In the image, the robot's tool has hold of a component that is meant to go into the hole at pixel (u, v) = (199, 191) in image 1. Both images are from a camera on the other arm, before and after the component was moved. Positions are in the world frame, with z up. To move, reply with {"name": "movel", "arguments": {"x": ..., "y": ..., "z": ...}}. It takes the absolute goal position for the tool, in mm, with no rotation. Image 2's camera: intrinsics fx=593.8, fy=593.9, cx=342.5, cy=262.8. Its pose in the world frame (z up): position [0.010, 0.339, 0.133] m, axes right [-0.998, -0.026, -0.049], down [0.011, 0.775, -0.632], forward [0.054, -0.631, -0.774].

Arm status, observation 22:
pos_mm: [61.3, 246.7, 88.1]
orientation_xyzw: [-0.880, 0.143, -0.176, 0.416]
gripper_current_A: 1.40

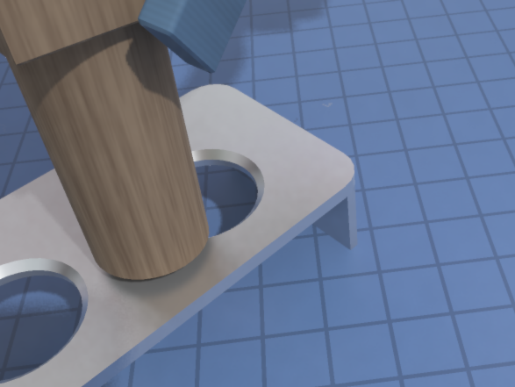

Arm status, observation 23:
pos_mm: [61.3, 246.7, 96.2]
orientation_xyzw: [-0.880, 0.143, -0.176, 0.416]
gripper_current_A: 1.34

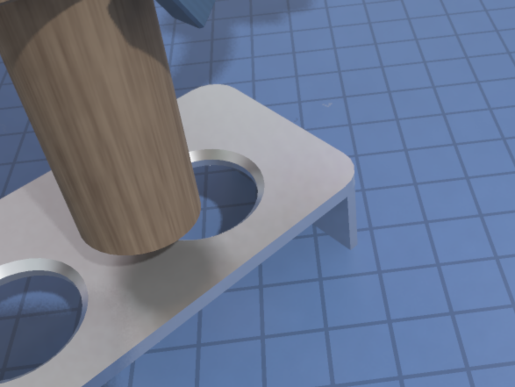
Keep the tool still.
{"name": "movel", "arguments": {"x": 61.3, "y": 246.7, "z": 96.2}}

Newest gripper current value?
1.34 A
